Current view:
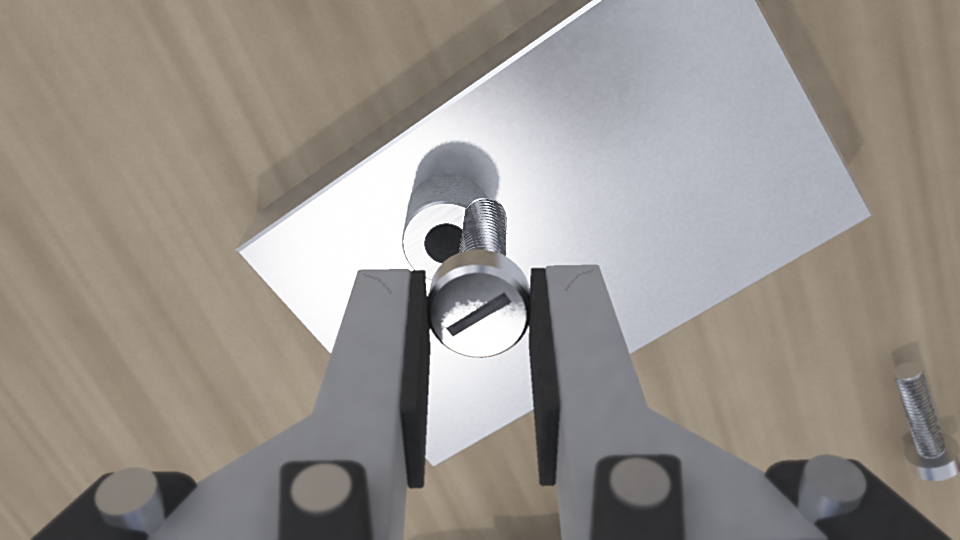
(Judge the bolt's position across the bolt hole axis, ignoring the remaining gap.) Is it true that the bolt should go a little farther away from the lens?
Yes
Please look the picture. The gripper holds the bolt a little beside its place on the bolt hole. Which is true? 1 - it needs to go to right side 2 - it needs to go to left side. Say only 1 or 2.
2
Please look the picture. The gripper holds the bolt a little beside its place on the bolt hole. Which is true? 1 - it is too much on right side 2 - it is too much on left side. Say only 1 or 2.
1
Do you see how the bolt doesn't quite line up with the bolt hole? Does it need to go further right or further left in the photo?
It needs to go further left.
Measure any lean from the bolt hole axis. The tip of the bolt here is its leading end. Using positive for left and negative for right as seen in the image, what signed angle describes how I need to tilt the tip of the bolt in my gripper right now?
2.3°
